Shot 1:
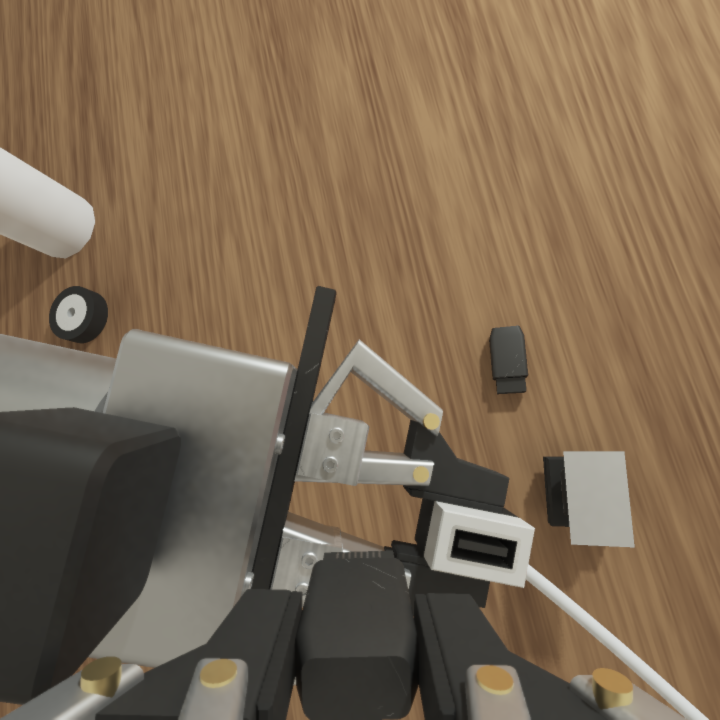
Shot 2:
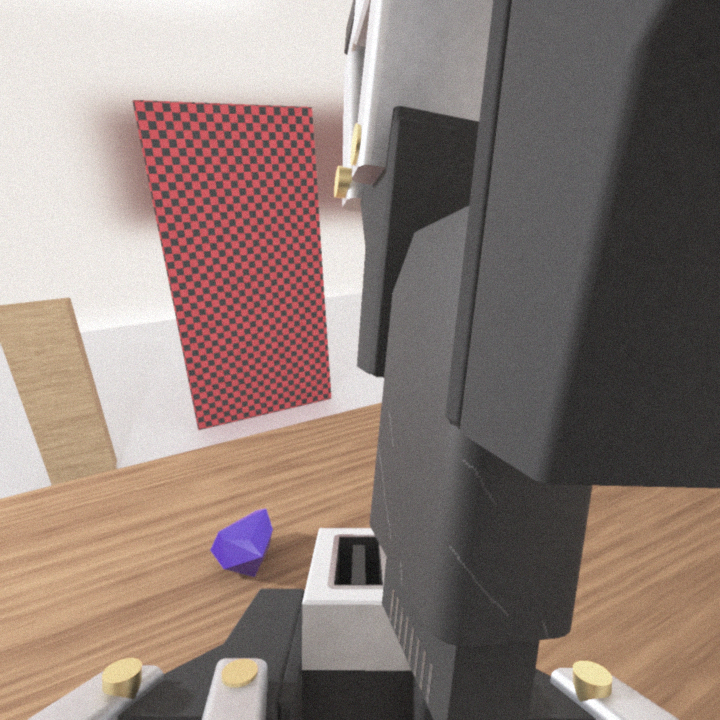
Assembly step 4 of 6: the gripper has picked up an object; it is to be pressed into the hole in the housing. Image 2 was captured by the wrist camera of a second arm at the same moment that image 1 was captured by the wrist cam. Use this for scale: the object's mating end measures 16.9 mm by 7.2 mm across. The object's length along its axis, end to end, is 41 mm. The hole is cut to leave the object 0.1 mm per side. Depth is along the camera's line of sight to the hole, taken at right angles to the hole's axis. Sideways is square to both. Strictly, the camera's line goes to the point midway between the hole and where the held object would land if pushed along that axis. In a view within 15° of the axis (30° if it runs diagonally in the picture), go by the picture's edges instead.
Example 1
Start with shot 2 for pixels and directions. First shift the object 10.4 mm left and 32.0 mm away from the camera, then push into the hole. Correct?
Not yet. Swing the object's tail end 5° left and 3° away from the camera, pivoting on its tip. Twist it 14° clockwise, as seen from its tail end. Then make that move, and push it straight in.

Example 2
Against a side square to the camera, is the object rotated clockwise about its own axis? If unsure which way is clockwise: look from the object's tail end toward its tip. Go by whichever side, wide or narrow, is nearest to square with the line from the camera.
no

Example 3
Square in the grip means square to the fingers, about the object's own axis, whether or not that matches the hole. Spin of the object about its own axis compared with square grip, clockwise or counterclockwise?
counterclockwise

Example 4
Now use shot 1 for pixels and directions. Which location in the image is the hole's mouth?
(484, 549)

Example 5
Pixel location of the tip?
(359, 565)

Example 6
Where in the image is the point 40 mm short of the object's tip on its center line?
(356, 684)

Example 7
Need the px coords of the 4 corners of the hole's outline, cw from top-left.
(455, 528), (517, 541), (512, 569), (450, 557)

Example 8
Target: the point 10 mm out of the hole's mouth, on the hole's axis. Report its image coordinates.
(497, 563)

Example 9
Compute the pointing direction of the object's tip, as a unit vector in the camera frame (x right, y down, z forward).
[0.00, -0.01, 1.00]

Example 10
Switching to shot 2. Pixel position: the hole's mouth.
(358, 558)

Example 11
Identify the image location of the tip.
(441, 658)

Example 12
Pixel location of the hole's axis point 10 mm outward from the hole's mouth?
(359, 501)

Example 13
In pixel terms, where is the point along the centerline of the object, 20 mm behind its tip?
(466, 457)

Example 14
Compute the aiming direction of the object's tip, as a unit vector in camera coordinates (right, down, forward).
[-0.10, 0.99, 0.10]

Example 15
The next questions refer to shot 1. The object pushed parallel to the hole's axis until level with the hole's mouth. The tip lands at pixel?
(357, 556)

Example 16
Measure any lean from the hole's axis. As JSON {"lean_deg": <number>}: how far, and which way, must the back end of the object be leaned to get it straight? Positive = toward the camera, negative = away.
{"lean_deg": 2}

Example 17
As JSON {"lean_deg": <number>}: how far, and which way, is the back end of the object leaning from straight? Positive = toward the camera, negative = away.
{"lean_deg": -2}
